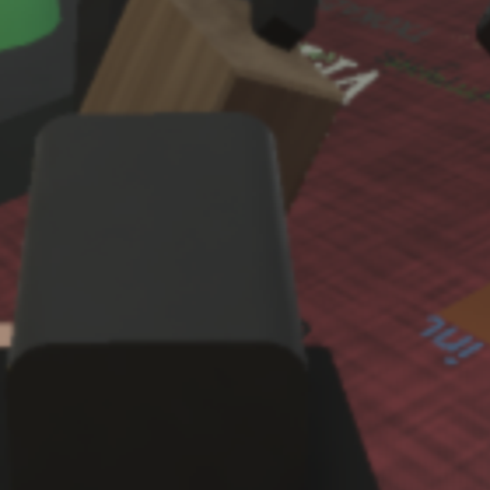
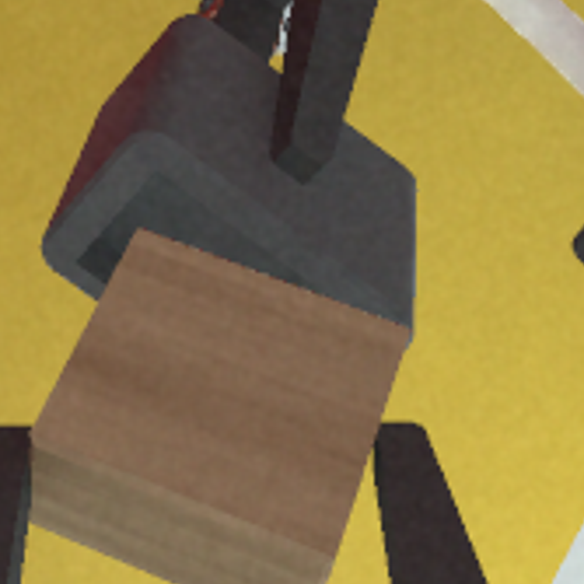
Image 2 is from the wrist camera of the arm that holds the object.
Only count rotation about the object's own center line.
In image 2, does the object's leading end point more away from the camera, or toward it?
Away
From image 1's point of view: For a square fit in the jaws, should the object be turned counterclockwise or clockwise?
Clockwise
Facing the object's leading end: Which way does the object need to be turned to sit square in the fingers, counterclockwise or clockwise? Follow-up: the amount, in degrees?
Clockwise, 7 degrees
